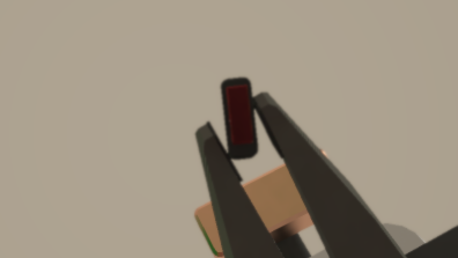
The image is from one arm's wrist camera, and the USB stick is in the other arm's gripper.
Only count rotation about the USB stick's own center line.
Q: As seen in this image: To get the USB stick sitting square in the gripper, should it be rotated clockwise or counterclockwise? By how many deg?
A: counterclockwise, 23.3°
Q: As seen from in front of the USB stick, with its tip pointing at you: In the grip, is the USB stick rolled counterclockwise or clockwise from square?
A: clockwise
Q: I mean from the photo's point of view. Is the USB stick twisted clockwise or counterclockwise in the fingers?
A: clockwise
